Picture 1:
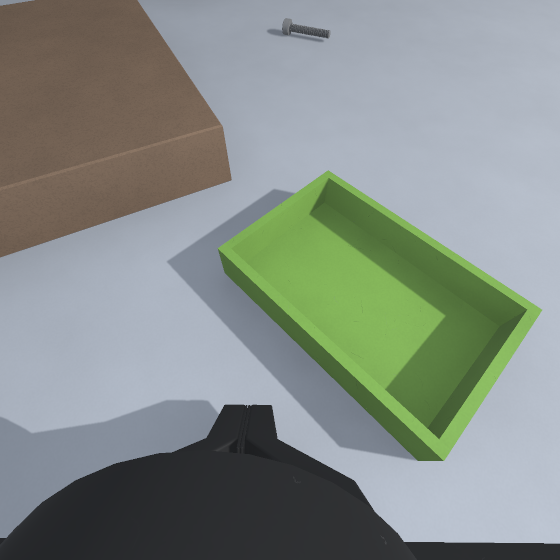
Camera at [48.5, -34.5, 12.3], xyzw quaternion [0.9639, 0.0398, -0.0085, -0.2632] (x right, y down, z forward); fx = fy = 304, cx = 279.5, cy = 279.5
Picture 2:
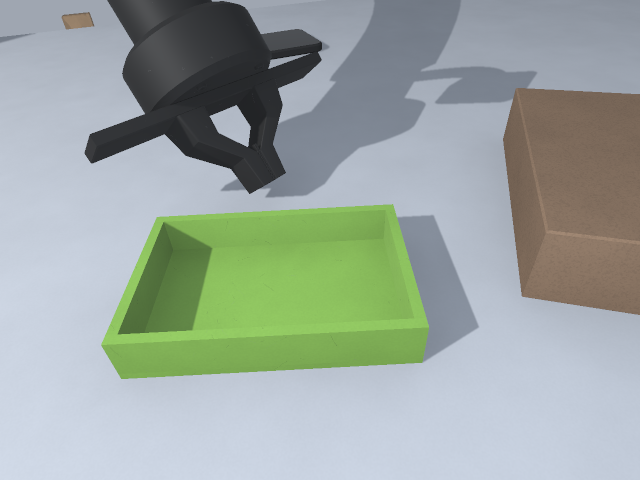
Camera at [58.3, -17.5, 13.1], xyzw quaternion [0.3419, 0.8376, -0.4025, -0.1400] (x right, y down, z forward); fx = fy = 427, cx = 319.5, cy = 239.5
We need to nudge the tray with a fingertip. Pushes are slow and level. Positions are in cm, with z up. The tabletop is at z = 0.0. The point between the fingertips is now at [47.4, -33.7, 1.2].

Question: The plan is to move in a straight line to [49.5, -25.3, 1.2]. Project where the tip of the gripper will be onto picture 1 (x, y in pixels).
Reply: [315, 233]

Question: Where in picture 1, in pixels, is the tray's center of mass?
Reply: [362, 293]

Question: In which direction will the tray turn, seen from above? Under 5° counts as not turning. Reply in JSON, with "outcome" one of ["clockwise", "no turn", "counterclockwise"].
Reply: {"outcome": "clockwise"}

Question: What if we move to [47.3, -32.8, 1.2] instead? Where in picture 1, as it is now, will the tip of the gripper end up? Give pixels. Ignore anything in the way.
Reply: [246, 399]

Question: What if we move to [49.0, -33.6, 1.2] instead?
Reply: [294, 430]

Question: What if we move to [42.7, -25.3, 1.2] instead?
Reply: [172, 224]

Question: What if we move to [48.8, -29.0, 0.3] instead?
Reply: [296, 312]
